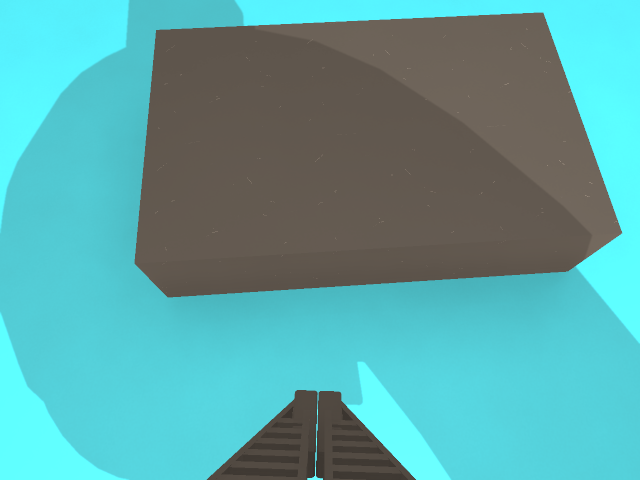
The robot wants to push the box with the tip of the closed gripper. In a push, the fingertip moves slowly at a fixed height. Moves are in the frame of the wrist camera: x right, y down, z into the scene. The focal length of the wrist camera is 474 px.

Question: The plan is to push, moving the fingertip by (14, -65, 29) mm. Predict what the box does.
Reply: It slides along with almost no turn.

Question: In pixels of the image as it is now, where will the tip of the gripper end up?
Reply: (358, 187)

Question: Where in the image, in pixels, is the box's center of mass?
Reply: (361, 150)

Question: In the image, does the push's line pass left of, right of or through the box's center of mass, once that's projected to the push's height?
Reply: Through it
